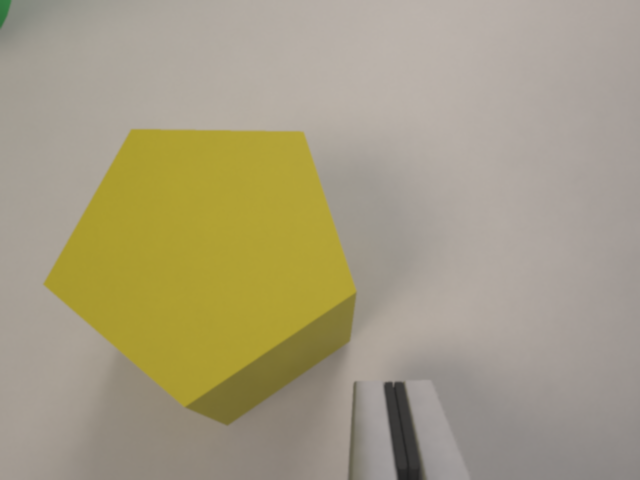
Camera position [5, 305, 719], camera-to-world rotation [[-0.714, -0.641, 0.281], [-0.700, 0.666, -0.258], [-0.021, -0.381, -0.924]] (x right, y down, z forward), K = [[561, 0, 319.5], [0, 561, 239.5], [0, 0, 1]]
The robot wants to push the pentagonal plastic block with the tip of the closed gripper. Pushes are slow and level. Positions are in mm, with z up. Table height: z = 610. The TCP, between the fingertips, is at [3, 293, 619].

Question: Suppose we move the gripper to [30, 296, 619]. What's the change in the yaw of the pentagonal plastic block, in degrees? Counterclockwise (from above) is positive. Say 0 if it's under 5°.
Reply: 0

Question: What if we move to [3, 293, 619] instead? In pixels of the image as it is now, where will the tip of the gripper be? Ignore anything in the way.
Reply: [393, 427]
